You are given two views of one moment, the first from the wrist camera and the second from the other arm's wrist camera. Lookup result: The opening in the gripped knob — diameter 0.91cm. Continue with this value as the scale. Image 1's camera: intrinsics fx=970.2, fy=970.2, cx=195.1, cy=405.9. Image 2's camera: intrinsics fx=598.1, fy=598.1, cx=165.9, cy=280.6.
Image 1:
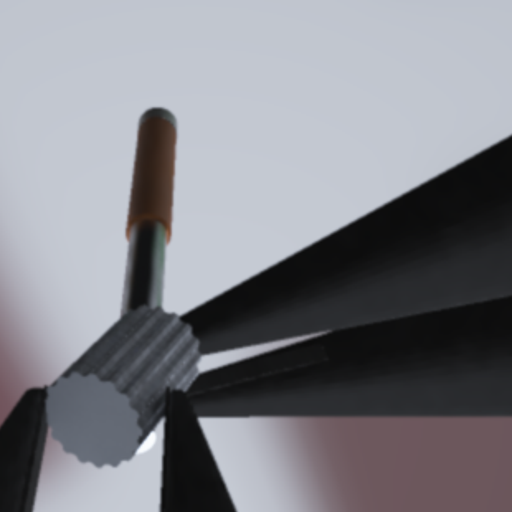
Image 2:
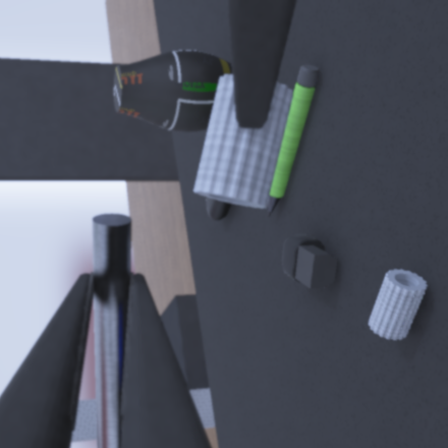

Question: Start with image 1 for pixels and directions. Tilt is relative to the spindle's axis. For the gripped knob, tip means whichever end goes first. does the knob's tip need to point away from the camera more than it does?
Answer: no
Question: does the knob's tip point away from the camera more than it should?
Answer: yes
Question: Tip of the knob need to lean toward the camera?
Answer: Yes
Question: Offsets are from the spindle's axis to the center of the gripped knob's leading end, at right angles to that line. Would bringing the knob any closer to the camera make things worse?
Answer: Yes
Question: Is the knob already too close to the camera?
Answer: Yes
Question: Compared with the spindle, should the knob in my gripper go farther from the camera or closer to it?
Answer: It should go farther from the camera.
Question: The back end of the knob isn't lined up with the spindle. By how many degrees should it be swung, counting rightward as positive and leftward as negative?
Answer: +21°
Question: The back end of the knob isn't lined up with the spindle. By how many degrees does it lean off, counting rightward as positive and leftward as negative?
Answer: -21°
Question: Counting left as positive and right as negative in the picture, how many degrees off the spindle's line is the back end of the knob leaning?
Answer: 21°
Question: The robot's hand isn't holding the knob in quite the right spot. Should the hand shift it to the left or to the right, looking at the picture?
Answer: It should shift it to the left.
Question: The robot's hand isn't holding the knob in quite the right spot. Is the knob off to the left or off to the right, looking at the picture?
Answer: It's off to the right.
